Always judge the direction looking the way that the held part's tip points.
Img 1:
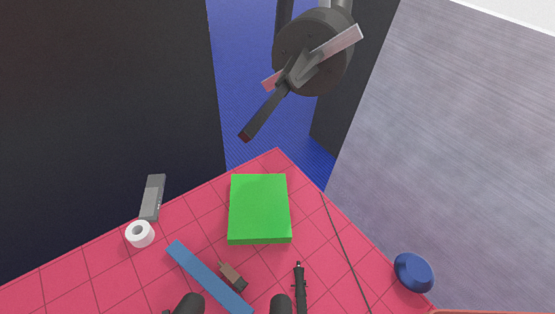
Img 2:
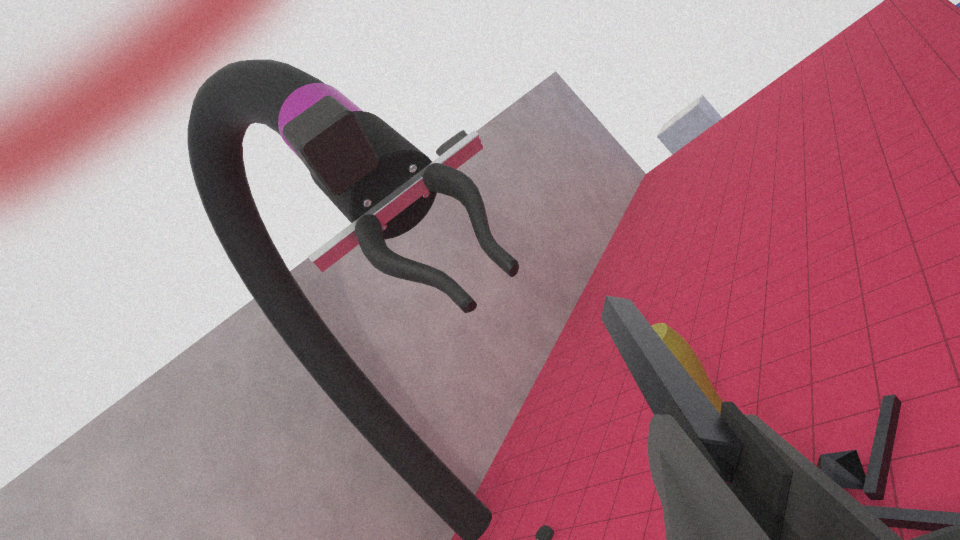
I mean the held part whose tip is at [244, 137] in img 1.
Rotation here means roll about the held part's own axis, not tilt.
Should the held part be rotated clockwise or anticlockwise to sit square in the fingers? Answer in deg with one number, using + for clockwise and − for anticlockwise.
-9
